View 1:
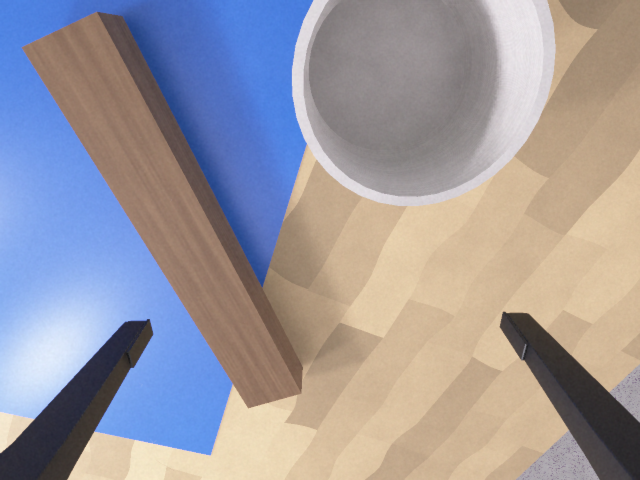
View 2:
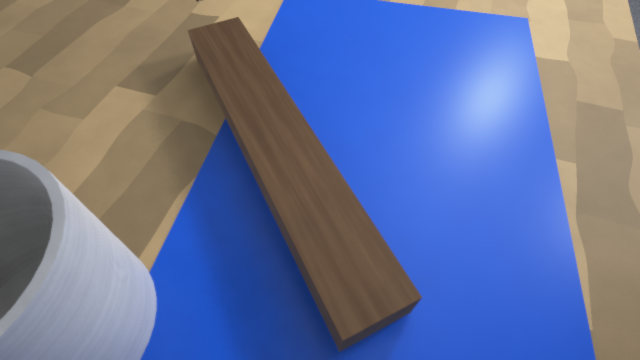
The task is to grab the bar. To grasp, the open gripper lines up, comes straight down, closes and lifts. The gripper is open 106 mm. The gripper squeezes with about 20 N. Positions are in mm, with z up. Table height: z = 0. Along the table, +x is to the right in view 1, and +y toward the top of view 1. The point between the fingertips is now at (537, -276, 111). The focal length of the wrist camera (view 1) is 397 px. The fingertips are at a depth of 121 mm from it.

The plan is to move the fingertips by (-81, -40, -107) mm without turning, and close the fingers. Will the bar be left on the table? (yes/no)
no
